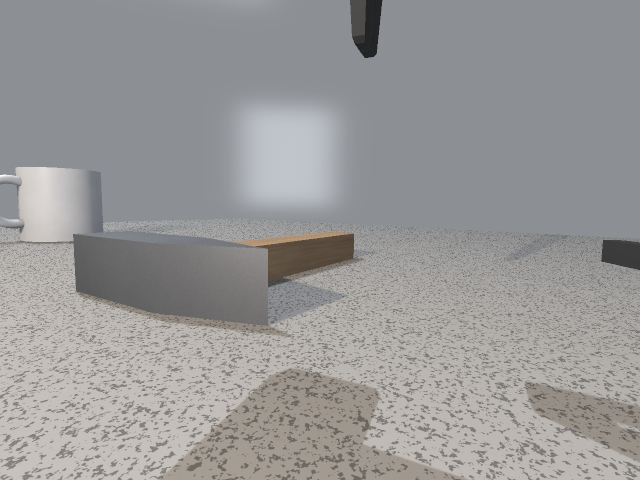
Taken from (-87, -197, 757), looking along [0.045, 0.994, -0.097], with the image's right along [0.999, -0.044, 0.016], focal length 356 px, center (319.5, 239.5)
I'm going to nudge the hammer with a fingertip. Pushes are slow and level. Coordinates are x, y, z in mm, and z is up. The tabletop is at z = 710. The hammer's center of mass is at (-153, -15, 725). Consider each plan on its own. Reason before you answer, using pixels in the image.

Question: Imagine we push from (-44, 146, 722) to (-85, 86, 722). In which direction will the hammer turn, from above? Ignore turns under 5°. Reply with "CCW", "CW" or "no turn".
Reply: Center of mass: (172, 266)
Path: (347, 241) to (305, 249)
Looking along the push, its line passes 1 mm right of the center of mass.
That leaves almost no lever to turn it.
Answer: no turn

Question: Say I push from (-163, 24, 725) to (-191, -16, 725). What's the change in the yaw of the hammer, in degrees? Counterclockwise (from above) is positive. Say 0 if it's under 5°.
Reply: Center of mass: (172, 266)
Path: (179, 255) to (96, 266)
Looking along the push, its line passes 30 mm right of the center of mass.
Pushing on the right turns it counterclockwise.
Answer: 33

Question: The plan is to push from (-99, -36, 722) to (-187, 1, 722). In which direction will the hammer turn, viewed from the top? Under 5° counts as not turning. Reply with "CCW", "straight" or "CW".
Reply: Center of mass: (172, 266)
Path: (277, 282) to (120, 266)
Looking along the push, its line passes 2 mm right of the center of mass.
The fingertip meets that side 62° from head-on, so it slides along it, and the force ends up right of the center of mass.
That turns it counterclockwise.
Answer: CCW

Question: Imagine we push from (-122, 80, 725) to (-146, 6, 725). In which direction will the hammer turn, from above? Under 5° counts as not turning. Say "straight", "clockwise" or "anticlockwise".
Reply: Center of mass: (172, 266)
Path: (258, 245) to (200, 259)
Looking along the push, its line passes 1 mm left of the center of mass.
The fingertip meets that side 74° from head-on, so it slides along it, and the force ends up left of the center of mass.
That turns it clockwise.
Answer: clockwise

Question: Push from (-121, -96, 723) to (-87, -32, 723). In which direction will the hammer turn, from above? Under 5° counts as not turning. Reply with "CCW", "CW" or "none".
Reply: Center of mass: (172, 266)
Path: (184, 321) to (302, 277)
Looking along the push, its line passes 67 mm right of the center of mass.
Pushing on the right turns it counterclockwise.
Answer: CCW

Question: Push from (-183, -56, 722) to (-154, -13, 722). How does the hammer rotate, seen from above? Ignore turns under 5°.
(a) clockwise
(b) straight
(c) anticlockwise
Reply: Center of mass: (172, 266)
Path: (57, 290) to (173, 271)
Looking along the push, its line passes 1 mm left of the center of mass.
That leaves almost no lever to turn it.
Answer: b
